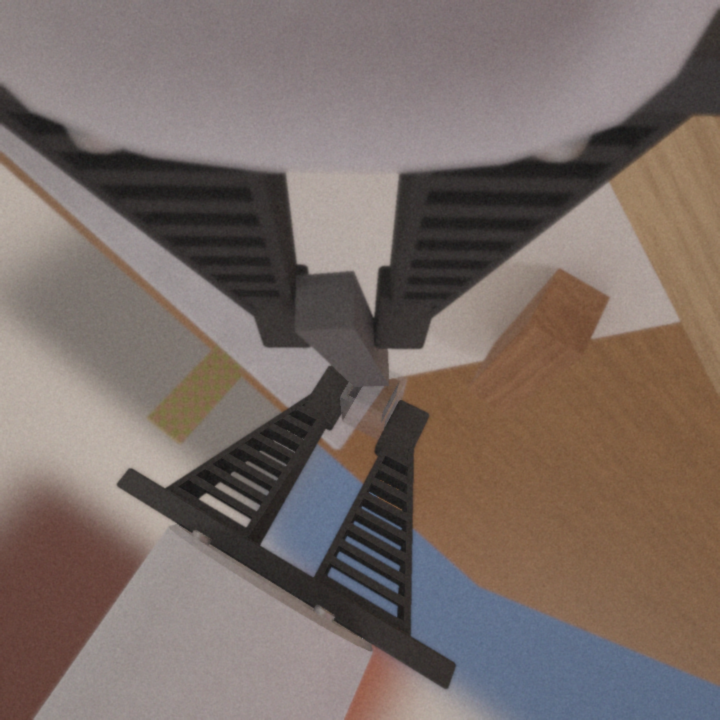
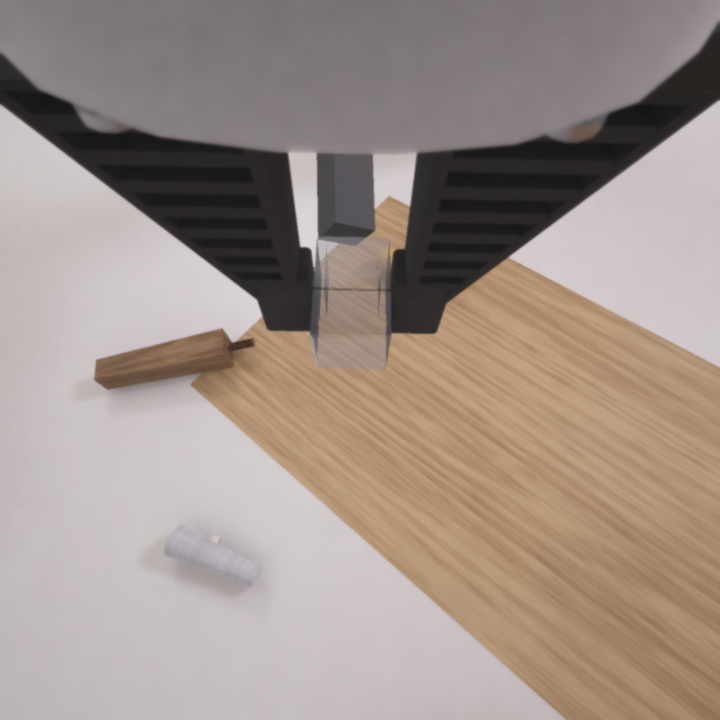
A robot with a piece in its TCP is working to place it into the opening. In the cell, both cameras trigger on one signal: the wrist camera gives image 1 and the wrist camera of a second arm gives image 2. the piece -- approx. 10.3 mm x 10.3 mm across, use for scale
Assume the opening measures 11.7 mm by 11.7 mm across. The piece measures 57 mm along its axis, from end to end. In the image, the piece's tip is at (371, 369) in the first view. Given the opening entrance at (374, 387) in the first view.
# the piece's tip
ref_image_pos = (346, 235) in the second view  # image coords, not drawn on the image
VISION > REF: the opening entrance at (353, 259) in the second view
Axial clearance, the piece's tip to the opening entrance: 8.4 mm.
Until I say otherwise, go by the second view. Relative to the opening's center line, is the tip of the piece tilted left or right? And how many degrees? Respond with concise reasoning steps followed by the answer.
Tip at (346, 235)
10 mm back along its center line: (345, 195)
If it were straight, that would be at (347, 203)
The difference has a component of 2.3 px left
At about 4.08 px/mm, that's 2.3 / 4.08 = 0.6 mm
Its tail end leans asin(0.6 / 10) = 3° that way, so its tip points right
So: 3 deg right
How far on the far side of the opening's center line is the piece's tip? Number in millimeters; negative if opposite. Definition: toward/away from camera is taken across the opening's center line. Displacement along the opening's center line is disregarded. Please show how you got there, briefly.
The second view: tip at (346, 235), opening at (353, 259)
The first view: tip at (371, 369), opening at (374, 387)
Let g be the gap along the axis, d the offset away from the second view's camera, and s the offset to the right in the second view
s ≈ -1.9 mm
In the second view it looks 5.7 mm out along the axis: 0.79 g - 0.61 d - 0.01 s = 5.7
In the first view it looks 5.3 mm out along the axis: 0.4 g + 0.86 d - 0.32 s = 5.3
Solving: g = 8.4 mm, d = 1.6 mm
So: 1.6
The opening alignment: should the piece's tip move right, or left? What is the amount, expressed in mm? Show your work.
Tip at (346, 235), opening at (353, 259)
Gap along the axis ≈ 8.4 mm
Pushed straight in, it lands at (345, 263)
Its miss has a component of 8.5 px left
Scale that way ≈ 4.36 px/mm
Offset = 8.5 / 4.36 = 1.9 mm
So: 1.9 mm right
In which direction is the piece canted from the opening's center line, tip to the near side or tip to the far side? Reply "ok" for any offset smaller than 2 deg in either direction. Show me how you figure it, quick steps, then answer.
Tip at (346, 235)
10 mm back along its center line: (345, 195)
If it were straight, that would be at (347, 203)
The difference has a component of 8.6 px to the near side
At about 3.03 px/mm, that's 8.6 / 3.03 = 2.8 mm
Its tail end leans asin(2.8 / 10) = 16° that way, so its tip points to the far side
So: far side
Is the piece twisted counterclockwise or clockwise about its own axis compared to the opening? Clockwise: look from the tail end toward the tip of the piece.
counterclockwise
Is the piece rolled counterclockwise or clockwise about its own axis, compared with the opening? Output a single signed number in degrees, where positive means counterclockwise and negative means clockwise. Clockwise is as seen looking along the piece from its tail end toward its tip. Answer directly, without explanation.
27
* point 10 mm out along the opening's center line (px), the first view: (375, 373)
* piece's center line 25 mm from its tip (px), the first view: (356, 347)
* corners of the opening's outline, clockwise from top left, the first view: (366, 364), (399, 380), (382, 411), (348, 394)
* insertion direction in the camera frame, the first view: [-0.01, 0.45, 0.89]
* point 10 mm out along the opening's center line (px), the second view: (354, 225)
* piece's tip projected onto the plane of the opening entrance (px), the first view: (370, 380)
